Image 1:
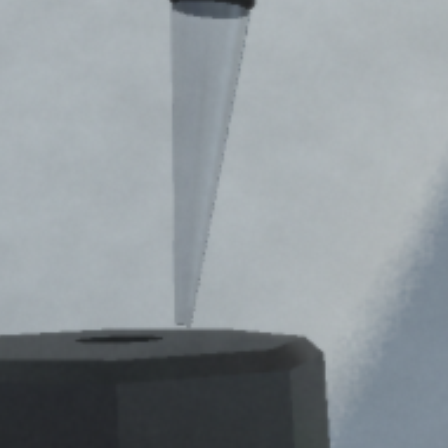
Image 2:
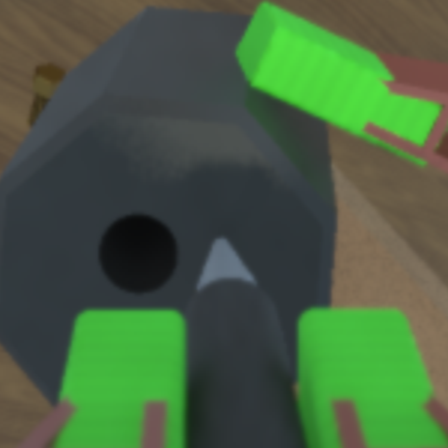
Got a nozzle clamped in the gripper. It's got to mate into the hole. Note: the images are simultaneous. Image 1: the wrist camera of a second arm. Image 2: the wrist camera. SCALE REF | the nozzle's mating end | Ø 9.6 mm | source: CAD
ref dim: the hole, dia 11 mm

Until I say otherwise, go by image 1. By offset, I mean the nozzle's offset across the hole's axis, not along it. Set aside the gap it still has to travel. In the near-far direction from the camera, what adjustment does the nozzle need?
Move it farther from the camera.

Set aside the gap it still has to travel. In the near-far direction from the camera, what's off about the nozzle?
It's too near the camera.
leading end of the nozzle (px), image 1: (182,325)
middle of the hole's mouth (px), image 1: (118,339)
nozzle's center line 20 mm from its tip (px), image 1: (198,151)
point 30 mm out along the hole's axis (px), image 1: (111,95)
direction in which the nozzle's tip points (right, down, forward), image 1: [-0.10, 0.98, -0.17]
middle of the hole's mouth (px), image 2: (138,253)
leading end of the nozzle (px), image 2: (221,245)
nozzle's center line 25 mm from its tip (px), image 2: (226,294)
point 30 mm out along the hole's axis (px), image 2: (112,344)
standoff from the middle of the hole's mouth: 2 mm
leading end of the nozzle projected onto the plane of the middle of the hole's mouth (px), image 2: (221,240)
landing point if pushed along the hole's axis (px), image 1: (183,343)

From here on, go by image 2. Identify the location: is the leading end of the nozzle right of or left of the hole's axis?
right

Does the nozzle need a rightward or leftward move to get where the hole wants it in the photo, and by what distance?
Leftward, 11 mm
